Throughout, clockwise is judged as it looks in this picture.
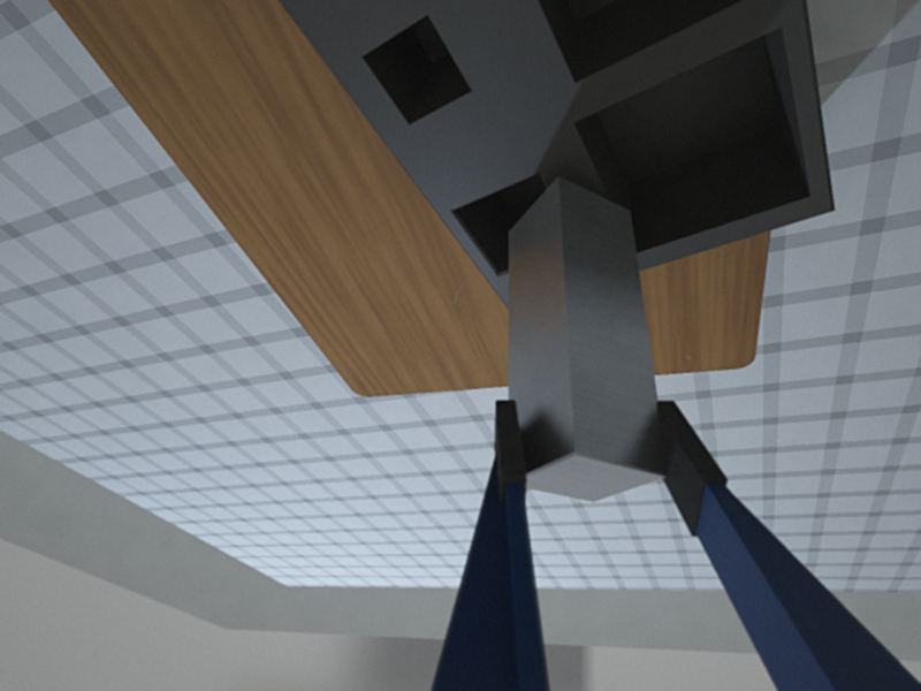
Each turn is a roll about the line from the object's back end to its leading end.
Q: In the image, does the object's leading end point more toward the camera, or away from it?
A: away
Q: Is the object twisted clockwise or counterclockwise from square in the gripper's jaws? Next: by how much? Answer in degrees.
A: clockwise, 28.4 degrees
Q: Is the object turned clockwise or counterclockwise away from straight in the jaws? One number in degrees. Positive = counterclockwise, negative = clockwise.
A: -28.4
